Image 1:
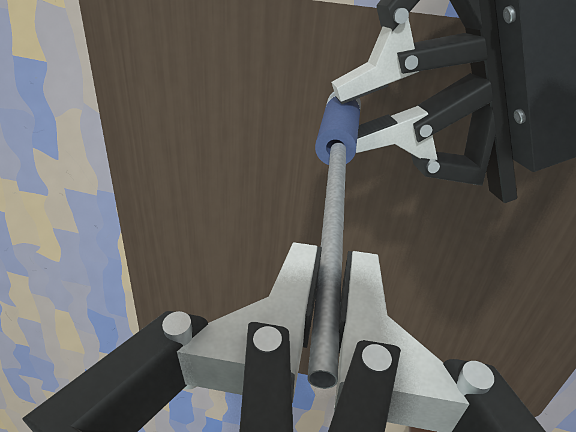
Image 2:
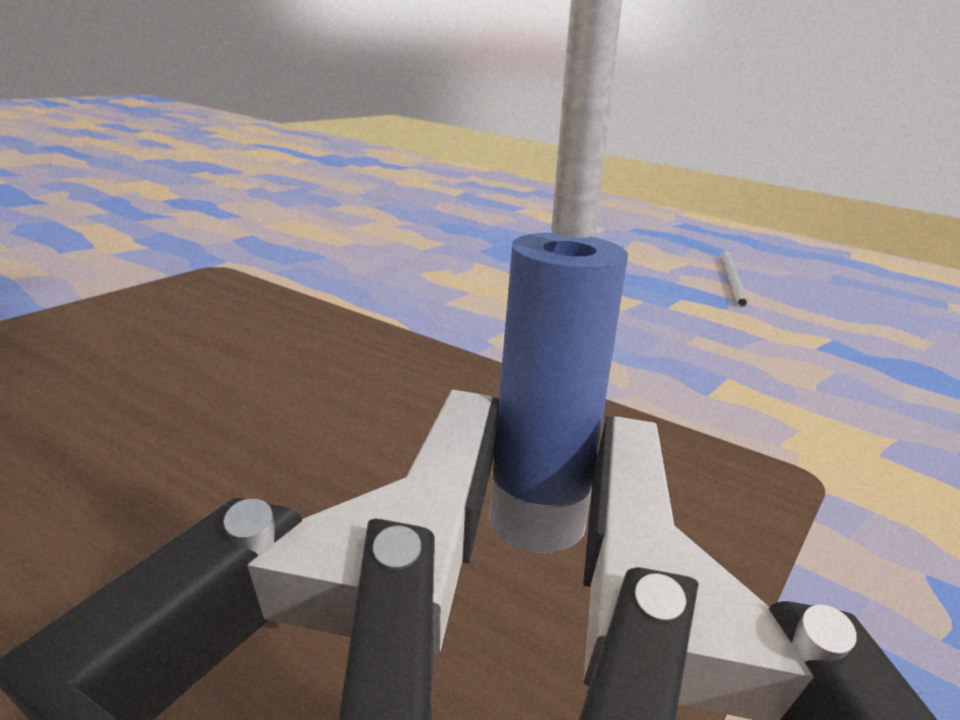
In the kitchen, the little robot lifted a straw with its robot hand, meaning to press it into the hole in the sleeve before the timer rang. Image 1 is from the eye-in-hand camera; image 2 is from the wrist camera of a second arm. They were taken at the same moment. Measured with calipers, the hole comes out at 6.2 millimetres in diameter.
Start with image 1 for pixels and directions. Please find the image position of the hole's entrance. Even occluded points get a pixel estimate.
(335, 148)
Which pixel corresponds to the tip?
(338, 150)
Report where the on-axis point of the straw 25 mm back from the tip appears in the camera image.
(335, 191)
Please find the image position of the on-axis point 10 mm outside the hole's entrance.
(332, 162)
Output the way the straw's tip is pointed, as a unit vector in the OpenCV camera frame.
[0.12, -0.58, 0.81]
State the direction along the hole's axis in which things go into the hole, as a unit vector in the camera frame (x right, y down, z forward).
[0.17, -0.57, 0.80]
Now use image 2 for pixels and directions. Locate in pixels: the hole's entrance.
(569, 248)
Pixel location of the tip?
(573, 231)
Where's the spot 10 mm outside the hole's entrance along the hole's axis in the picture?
(580, 159)
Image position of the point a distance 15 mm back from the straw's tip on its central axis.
(587, 88)
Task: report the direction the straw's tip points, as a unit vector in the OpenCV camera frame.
[-0.04, 0.89, 0.46]
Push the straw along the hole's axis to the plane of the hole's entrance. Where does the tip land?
(570, 251)
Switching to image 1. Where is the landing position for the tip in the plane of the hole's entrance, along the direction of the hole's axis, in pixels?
(339, 146)
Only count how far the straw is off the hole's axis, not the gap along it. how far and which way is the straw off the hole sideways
1.0 mm right
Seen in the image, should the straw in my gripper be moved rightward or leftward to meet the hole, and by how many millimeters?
Leftward, 1.0 mm
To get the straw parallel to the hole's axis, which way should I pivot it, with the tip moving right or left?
right
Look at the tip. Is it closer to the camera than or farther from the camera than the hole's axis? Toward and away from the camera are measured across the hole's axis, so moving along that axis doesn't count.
closer
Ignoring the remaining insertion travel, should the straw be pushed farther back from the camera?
Yes.
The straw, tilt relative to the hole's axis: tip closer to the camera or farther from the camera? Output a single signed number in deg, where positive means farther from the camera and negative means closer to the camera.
0.1
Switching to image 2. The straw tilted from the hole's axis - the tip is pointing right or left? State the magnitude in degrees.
1.2° right
